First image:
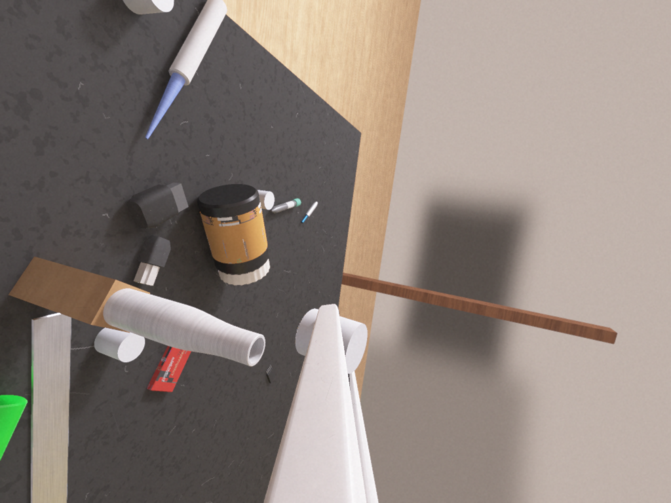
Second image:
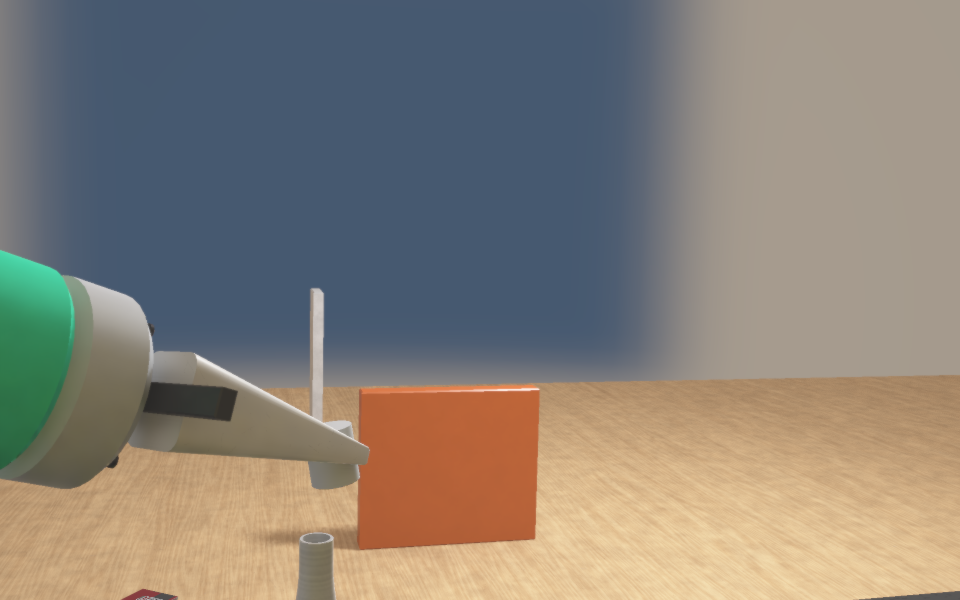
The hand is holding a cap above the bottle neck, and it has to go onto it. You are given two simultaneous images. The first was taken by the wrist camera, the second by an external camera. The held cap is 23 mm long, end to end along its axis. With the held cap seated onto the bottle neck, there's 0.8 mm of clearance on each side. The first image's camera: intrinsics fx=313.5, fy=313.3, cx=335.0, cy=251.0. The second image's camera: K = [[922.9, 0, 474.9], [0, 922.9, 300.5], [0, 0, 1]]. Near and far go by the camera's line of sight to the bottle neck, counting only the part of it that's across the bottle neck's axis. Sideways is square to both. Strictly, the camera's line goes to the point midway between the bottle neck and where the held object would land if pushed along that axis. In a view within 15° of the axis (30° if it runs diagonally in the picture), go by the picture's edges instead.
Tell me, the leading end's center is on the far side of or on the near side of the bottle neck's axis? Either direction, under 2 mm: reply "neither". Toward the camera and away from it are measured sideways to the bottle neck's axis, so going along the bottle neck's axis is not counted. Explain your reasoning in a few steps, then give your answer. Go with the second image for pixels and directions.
The second image: leading end at (335, 481), bottle neck at (316, 538)
The first image: leading end at (308, 331), bottle neck at (256, 350)
Let g be the gap along the axis, d the offset away from the second image's camera, and s the offset to the right in the second image
s ≈ 7.6 mm
In the second image it looks 22.1 mm out along the axis: 0.94 g + 0.33 d = 22.1
In the first image it looks -13.7 mm across the axis (down is positive): -0.88 d - 0.47 s = -13.7
Solving: g = 19.5 mm, d = 11.5 mm
Answer: far side
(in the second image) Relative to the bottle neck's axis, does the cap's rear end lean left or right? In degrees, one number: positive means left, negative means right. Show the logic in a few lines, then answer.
Leading end at (335, 481)
10 mm back along its center line: (332, 458)
If it were straight, that would be at (336, 457)
The difference has a component of 4.0 px left
At about 2.48 px/mm, that's 4.0 / 2.48 = 1.6 mm
Its rear end leans asin(1.6 / 10) = 9° that way, so its leading end points right
Answer: 9
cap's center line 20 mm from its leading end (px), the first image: (350, 346)
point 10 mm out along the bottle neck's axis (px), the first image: (277, 356)
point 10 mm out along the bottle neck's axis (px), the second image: (316, 513)
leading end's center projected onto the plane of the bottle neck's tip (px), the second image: (335, 527)
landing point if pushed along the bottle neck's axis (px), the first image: (269, 320)
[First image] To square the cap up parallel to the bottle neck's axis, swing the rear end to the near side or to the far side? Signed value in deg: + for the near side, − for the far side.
-9
